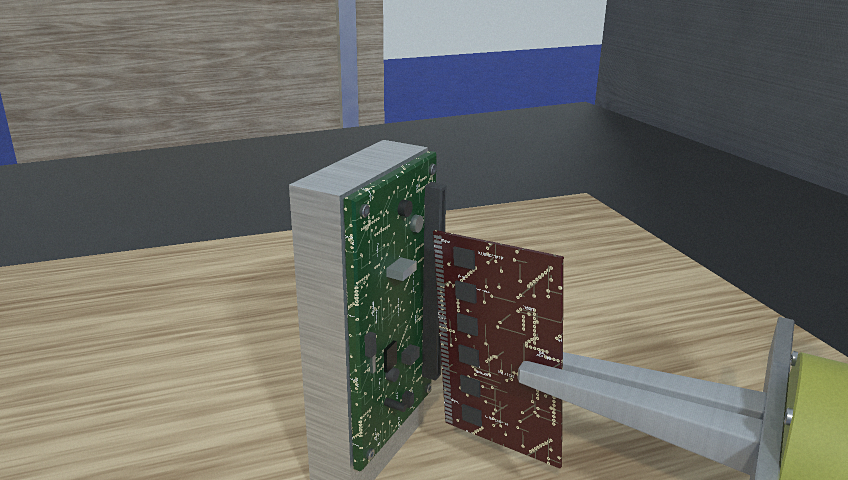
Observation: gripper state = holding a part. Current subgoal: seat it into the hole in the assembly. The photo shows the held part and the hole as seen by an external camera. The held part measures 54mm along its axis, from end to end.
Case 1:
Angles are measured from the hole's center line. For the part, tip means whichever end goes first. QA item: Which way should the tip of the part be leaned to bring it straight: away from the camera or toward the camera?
The tip should be leaned 11° toward the camera.
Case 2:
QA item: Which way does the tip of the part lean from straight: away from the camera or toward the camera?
The tip leans 11° away from the camera.
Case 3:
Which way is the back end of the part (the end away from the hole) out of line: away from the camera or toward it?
Toward it
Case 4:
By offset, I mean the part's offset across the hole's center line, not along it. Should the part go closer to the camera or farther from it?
Farther
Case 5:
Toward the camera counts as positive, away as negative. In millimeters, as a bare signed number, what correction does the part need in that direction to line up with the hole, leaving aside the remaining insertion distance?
-8.0
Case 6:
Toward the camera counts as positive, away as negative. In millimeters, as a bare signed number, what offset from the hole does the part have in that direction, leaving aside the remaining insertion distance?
8.0
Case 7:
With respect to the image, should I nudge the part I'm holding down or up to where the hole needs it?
up
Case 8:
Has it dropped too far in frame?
Yes
